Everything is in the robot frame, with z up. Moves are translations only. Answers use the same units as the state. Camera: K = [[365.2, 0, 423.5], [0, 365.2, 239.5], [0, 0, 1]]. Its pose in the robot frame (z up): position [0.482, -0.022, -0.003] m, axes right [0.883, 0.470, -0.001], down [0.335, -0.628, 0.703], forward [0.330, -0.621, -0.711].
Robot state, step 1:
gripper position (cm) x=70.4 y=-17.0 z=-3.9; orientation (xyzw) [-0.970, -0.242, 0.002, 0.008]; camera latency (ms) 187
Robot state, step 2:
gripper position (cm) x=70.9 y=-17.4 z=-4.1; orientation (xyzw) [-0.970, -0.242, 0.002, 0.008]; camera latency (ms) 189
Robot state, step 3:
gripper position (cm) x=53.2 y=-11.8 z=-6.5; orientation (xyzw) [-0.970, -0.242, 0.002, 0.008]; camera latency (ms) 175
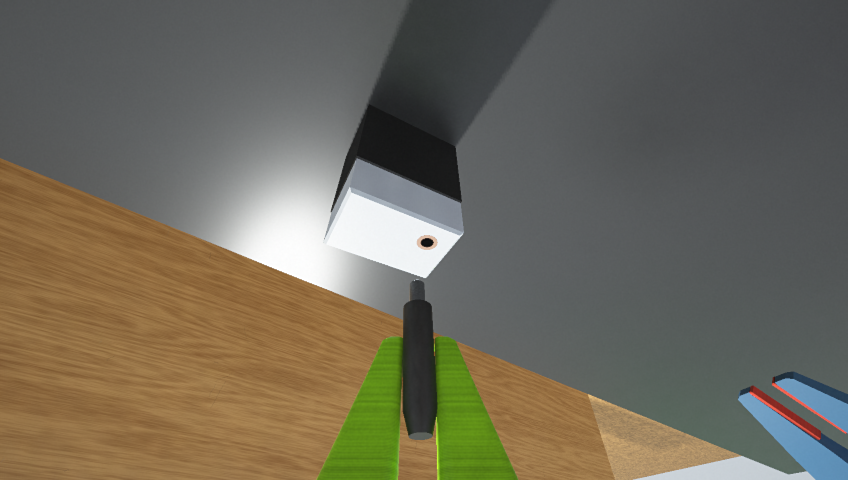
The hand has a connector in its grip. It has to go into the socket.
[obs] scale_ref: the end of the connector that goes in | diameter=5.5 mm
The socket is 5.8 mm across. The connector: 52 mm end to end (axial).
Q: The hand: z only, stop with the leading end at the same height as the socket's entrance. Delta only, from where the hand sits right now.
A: x=0.0 y=0.0 z=-2.6
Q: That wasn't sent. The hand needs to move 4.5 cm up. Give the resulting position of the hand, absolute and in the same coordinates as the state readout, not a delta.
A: x=53.2 y=-11.8 z=-2.0
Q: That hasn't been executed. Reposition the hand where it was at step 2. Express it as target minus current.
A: x=17.7 y=-5.6 z=2.4
